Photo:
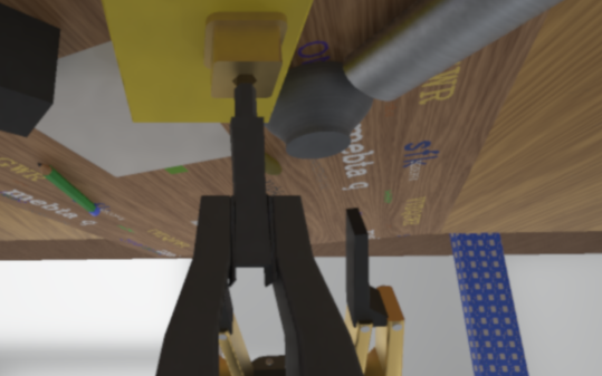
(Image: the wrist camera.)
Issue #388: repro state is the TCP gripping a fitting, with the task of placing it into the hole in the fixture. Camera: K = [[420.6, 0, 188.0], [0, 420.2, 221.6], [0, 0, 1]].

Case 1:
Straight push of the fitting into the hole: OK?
Yes. It's lined up and straight, so guide it straight in.
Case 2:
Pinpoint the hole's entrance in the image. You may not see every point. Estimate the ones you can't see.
[244, 80]
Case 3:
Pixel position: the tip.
[244, 88]
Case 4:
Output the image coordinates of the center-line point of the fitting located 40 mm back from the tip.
[250, 227]
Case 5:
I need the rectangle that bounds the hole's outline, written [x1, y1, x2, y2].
[232, 74, 256, 87]
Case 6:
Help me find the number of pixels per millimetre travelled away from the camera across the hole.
2.1
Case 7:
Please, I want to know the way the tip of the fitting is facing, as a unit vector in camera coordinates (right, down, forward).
[0.00, -0.96, 0.27]
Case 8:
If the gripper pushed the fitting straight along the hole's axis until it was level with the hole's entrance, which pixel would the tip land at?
[244, 80]
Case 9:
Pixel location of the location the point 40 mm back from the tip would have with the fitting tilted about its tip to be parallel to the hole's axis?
[250, 227]
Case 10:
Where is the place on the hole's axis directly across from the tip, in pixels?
[244, 88]
